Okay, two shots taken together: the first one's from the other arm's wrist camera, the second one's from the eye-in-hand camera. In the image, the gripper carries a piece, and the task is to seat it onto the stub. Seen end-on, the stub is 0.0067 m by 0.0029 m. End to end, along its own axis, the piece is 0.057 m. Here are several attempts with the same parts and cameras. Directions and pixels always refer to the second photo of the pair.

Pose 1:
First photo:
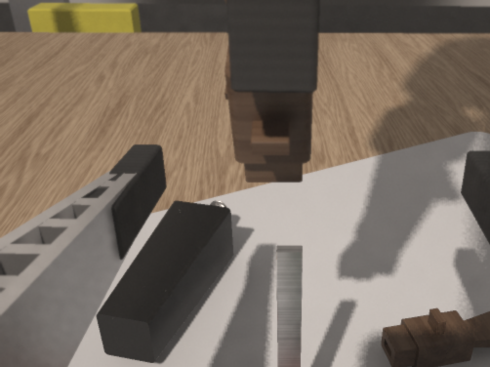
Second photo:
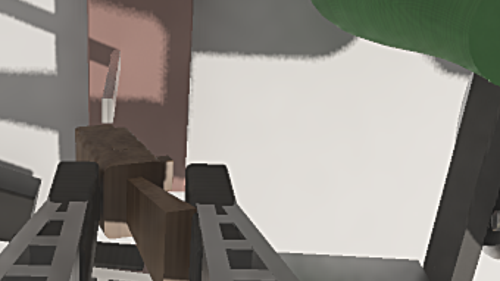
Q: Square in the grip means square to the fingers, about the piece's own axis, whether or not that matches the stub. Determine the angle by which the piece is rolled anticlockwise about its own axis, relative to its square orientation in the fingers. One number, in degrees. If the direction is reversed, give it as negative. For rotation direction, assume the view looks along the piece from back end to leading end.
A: -0.1
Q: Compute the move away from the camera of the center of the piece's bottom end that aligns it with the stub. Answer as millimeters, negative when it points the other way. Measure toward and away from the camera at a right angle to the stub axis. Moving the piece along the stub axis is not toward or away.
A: -4.0
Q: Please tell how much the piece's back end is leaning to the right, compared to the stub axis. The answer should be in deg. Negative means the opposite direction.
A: 19.2
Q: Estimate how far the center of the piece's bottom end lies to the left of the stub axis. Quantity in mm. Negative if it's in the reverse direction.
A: 1.5
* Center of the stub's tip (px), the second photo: [107, 110]
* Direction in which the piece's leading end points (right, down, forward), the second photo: [-0.32, -0.42, 0.85]
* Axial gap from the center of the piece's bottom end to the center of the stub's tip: 21.8 mm

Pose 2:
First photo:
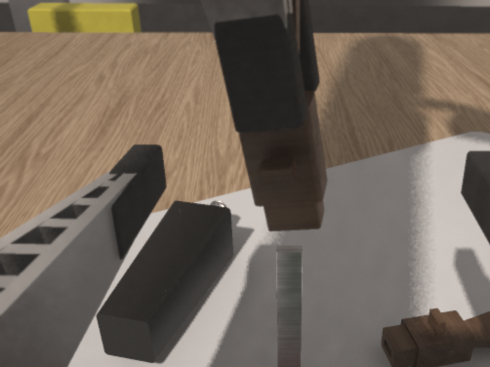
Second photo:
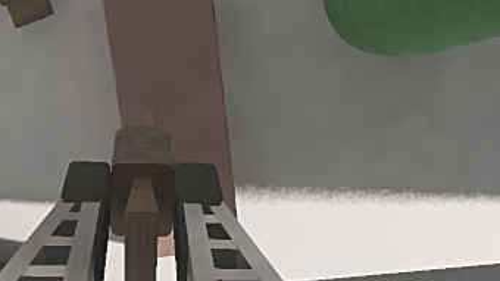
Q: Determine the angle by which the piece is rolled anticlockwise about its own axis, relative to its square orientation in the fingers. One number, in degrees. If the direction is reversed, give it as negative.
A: 0.0
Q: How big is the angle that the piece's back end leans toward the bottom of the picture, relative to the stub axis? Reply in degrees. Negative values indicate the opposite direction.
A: 9.6
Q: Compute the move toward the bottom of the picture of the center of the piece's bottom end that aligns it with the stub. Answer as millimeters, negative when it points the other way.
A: 1.6
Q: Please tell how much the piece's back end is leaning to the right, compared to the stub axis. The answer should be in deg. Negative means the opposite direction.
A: -0.2
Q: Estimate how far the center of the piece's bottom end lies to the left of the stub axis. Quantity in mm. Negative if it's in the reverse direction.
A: 2.1
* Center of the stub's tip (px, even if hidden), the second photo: [151, 151]
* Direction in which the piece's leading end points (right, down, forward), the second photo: [0.01, -0.44, 0.90]
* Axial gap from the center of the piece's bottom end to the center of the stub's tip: 7.3 mm

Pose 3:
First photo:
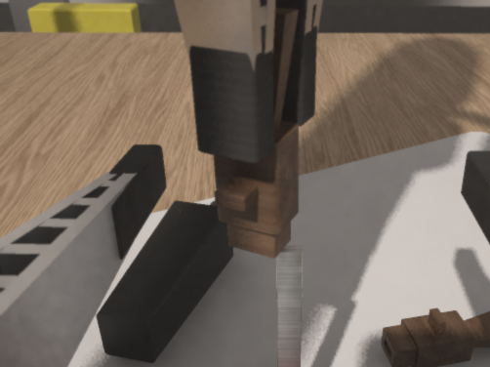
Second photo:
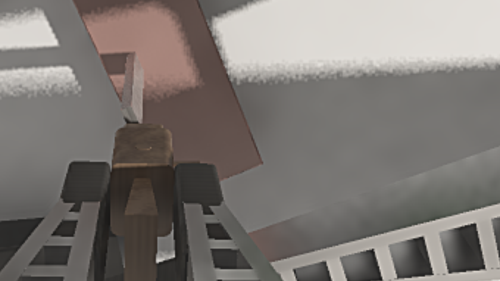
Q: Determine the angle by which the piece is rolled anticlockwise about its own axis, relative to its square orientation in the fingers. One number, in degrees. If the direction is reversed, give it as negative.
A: 0.0
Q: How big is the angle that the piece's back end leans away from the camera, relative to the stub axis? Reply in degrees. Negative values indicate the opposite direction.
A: 0.7
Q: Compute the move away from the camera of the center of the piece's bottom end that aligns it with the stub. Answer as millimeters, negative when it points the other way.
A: -6.7
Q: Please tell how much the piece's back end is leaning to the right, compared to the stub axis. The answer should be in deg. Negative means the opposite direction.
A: -0.1
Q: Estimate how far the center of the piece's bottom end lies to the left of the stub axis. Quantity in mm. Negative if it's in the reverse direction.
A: -3.2
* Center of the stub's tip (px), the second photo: [131, 120]
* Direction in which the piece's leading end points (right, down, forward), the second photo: [0.01, -0.45, 0.89]
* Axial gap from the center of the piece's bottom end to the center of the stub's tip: 1.7 mm

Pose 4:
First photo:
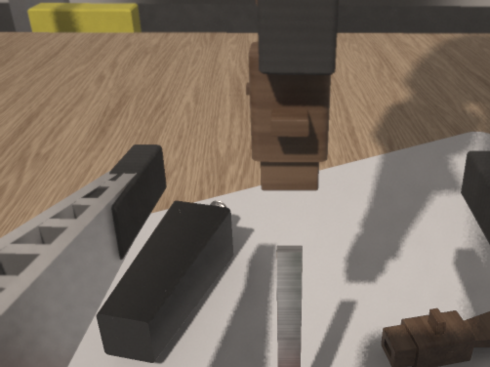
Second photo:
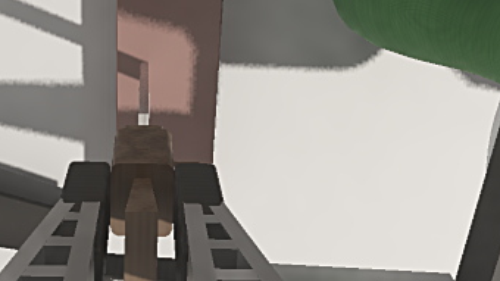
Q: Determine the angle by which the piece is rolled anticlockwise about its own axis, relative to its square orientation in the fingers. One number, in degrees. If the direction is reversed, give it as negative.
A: 0.0
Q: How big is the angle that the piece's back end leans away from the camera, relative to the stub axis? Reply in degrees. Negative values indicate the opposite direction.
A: 0.0
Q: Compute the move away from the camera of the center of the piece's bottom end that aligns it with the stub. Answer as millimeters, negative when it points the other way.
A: 0.0
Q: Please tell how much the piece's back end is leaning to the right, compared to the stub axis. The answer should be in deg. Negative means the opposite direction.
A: 0.0
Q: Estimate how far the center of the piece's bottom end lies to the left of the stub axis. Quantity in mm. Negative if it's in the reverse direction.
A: 0.0
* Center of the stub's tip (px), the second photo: [143, 126]
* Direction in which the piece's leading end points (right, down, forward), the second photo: [0.01, -0.44, 0.90]
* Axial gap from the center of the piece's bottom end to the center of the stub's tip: 19.4 mm

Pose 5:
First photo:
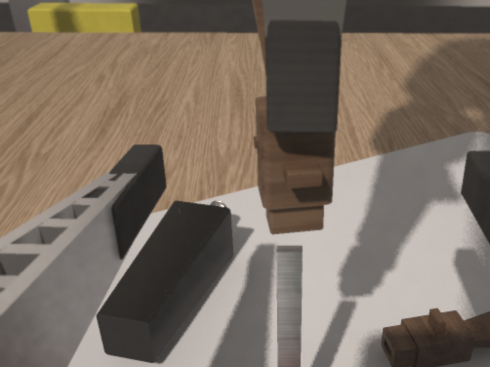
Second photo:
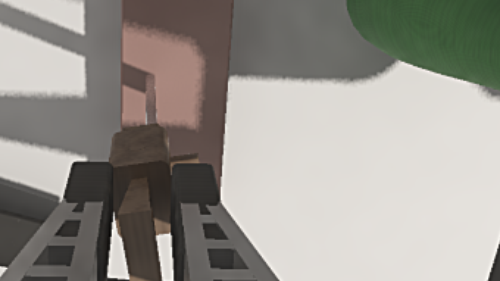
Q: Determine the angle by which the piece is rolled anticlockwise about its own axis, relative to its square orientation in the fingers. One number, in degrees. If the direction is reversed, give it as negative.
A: 9.9
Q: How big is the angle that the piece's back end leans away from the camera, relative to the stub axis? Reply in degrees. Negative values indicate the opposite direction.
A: 0.0
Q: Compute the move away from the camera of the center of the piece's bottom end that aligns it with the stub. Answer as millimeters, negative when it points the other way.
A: 1.2
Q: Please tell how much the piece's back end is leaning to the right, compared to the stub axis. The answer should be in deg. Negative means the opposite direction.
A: 0.0
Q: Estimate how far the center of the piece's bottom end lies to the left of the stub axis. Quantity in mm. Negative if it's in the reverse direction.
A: 1.8
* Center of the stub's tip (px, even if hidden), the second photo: [151, 145]
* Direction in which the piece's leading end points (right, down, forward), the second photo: [0.01, -0.44, 0.90]
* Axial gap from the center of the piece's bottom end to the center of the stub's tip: 6.7 mm

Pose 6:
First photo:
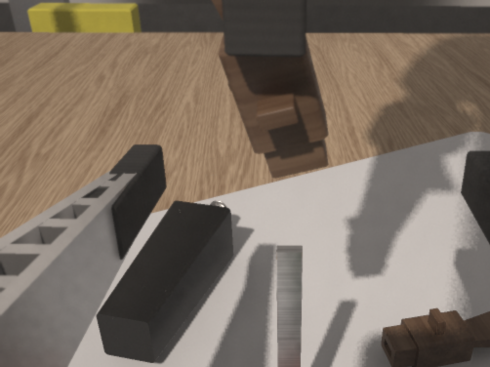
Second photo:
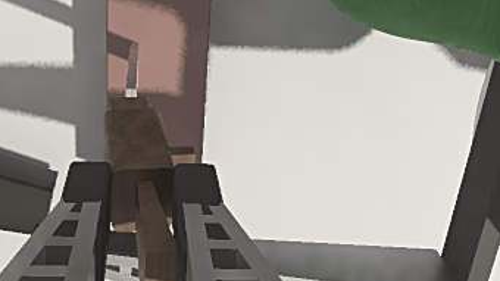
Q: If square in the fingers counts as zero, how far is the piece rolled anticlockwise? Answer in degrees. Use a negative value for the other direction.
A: -1.0
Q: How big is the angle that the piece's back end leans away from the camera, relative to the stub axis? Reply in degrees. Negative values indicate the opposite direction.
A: 14.7
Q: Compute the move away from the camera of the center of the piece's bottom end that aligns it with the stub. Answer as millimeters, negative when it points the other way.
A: 2.3
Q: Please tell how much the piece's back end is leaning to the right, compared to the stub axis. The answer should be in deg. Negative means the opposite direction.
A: 8.5
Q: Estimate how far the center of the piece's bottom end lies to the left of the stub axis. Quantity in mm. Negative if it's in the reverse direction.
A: 0.4
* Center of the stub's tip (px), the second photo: [130, 101]
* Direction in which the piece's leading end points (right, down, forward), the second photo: [-0.12, -0.65, 0.75]
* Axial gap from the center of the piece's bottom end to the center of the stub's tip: 24.6 mm
